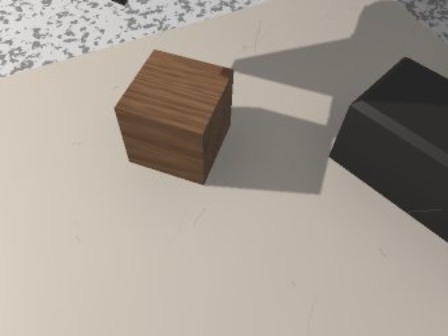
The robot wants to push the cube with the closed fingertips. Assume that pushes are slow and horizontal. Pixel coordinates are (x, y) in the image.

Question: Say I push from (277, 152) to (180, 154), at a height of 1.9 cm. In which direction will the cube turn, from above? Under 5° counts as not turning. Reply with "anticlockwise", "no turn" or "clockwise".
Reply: clockwise

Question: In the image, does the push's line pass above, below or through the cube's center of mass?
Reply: Below it

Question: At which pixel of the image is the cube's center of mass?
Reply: (179, 117)

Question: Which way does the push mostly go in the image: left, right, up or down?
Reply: left
